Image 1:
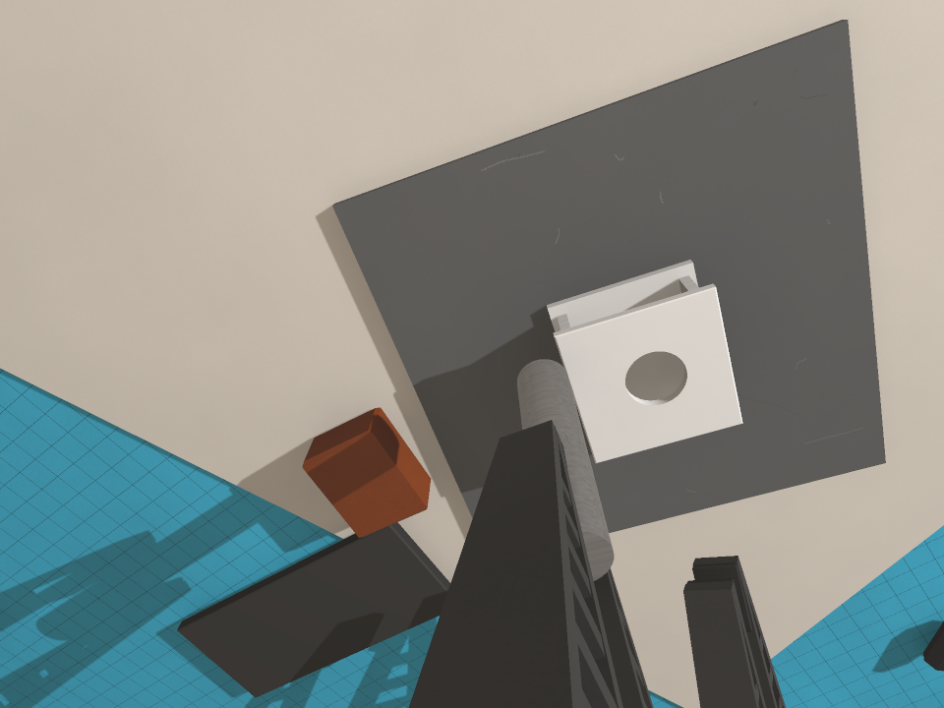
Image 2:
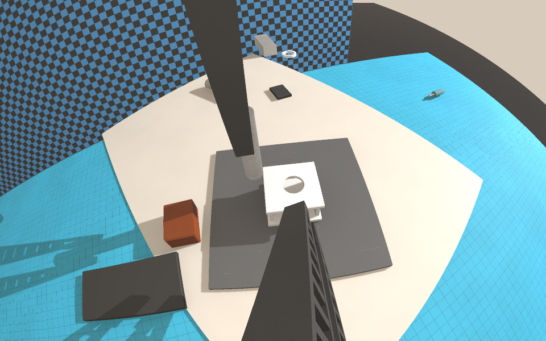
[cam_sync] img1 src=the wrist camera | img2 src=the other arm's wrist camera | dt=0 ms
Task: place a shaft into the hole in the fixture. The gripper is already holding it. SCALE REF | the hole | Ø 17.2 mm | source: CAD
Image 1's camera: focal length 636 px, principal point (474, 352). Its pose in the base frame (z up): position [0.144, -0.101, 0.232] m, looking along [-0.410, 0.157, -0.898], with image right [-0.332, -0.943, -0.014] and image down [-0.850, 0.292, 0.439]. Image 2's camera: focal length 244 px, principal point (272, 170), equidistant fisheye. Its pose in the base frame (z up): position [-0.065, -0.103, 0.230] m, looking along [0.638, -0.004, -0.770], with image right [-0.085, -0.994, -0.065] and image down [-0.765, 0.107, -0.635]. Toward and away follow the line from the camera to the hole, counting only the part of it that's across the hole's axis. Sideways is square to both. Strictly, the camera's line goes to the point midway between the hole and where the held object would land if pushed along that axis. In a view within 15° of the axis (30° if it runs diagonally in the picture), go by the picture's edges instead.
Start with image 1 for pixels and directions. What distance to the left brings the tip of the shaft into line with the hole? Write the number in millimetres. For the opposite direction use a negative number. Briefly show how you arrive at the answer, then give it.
Tip at (542, 381), hole at (656, 378)
Gap along the axis ≈ 4.9 mm
Pushed straight in, it lands at (541, 373)
Its miss has a component of 106.8 px to the left
Scale that way ≈ 3.62 px/mm
Offset = 106.8 / 3.62 = 29.5 mm
So: -29.5
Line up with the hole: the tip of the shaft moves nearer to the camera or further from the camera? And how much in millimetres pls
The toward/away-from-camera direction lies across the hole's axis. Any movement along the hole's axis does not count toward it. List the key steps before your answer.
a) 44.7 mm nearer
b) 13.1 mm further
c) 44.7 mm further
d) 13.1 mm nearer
Image 1: tip at (542, 381), hole at (656, 378)
Image 2: tip at (254, 172), hole at (293, 184)
Let g be the gap along the axis, d the offset away from image 1's camera, and s the offset to the right in image 1
s ≈ -29.5 mm
In image 1 it looks -12.2 mm out along the axis: 0.53 g + 0.84 d + 0.13 s = -12.2
In image 2 it looks 9.3 mm out along the axis: 0.59 g - 0.8 d + 0.14 s = 9.3
Solving: g = 5.0 mm, d = -13.1 mm
So: b
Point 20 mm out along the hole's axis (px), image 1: (675, 416)
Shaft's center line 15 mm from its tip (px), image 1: (548, 412)
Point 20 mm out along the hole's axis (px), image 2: (293, 168)
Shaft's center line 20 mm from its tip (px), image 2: (251, 157)
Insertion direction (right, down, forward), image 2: [0.06, 0.63, 0.77]
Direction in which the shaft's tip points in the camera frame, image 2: [0.06, 0.59, 0.81]
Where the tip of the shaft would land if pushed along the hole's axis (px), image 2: (255, 176)
